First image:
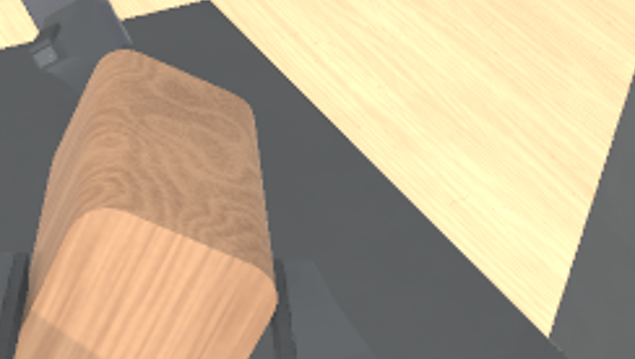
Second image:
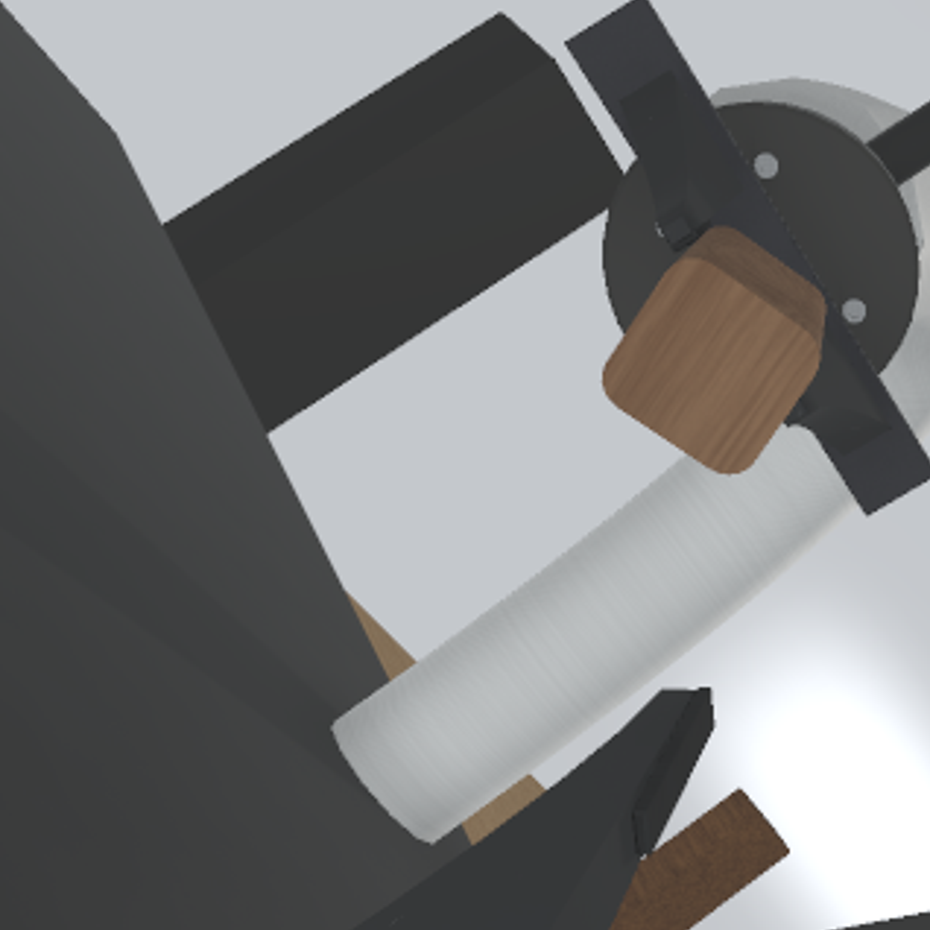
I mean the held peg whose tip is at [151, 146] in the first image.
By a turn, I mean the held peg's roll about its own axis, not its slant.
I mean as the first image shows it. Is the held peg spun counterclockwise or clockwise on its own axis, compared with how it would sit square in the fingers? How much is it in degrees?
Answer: 23.5° clockwise

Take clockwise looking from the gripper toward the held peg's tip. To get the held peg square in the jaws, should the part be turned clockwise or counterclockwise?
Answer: counterclockwise

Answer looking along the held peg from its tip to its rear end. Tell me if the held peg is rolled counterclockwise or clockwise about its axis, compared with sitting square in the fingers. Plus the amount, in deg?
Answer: 23.5° counterclockwise
